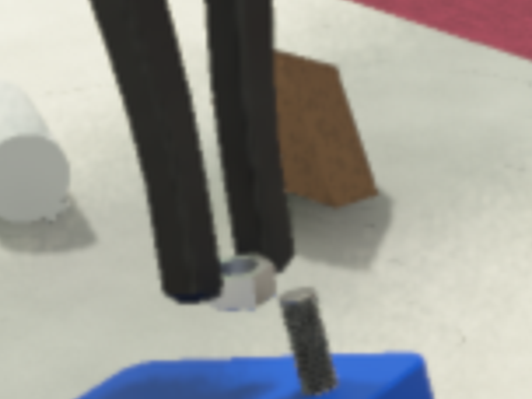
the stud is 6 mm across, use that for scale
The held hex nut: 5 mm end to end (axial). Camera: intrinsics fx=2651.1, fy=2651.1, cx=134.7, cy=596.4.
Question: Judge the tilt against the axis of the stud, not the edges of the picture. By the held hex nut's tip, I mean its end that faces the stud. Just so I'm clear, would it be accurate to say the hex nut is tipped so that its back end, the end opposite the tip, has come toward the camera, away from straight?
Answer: Yes
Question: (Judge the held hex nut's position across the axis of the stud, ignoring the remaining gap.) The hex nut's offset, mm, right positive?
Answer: -8.2 mm
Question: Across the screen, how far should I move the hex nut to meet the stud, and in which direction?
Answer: 8.2 mm to the right
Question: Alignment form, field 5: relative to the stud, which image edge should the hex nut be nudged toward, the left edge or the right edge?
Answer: Right edge
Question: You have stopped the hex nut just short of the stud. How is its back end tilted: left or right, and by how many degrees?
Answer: Right, 7°
